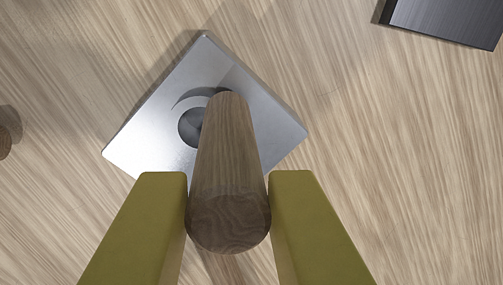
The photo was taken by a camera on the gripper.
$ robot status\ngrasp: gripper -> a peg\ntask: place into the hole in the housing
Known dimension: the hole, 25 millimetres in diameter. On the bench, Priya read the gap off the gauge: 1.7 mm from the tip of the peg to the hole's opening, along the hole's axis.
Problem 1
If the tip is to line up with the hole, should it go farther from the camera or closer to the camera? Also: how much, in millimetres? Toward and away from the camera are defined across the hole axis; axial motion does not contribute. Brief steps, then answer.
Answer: Tip at (227, 111), hole at (200, 128)
Gap along the axis ≈ 1.7 mm
Pushed straight in, it lands at (227, 110)
Its miss has a component of 21.0 px closer to the camera
Scale that way ≈ 1.73 px/mm
Offset = 21.0 / 1.73 = 12.1 mm
Answer: farther, 12.1 mm
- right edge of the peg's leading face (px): (245, 113)
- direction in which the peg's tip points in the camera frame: [-0.07, -0.40, 0.91]
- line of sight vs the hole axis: 22°
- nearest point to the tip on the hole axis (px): (200, 129)
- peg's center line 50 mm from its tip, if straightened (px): (227, 151)
